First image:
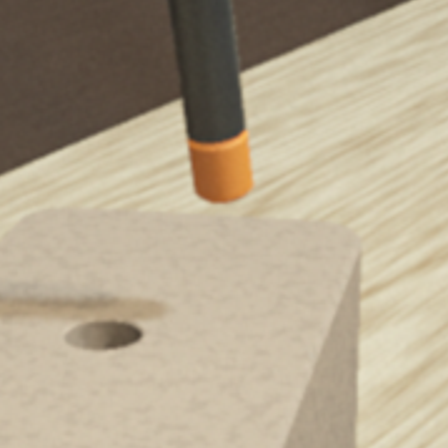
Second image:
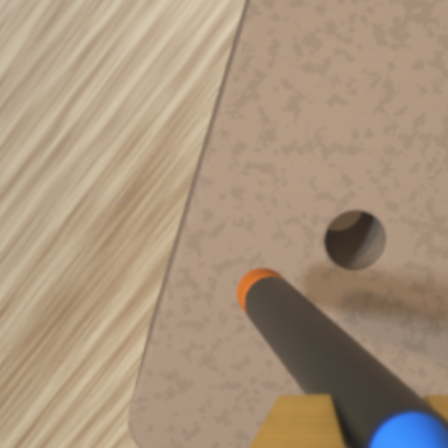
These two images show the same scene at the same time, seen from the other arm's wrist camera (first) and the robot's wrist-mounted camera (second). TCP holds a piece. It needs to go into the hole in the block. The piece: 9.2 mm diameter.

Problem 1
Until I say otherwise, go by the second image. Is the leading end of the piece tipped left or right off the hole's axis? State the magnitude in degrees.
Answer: 9° left
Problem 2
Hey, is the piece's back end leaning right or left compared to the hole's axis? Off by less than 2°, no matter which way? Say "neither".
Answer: right
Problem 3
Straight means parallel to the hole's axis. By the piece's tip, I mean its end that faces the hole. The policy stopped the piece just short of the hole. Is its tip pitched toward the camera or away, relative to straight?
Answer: Its tip is pitched away from the camera.
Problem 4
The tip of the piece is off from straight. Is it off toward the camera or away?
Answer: away
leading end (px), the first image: (224, 193)
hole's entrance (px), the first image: (103, 333)
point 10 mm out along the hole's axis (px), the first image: (100, 273)
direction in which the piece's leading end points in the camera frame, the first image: [0.16, 0.83, 0.53]
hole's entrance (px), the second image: (355, 241)
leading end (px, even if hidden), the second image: (261, 292)
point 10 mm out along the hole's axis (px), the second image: (362, 253)
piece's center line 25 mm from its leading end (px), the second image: (286, 319)
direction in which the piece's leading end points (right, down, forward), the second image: [-0.12, -0.15, 0.98]
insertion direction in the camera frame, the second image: [0.00, -0.28, 0.96]
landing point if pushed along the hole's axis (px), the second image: (258, 262)
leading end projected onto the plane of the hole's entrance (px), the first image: (225, 317)
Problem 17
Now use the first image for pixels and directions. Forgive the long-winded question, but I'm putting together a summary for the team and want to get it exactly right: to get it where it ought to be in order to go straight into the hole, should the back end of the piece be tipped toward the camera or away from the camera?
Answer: Away
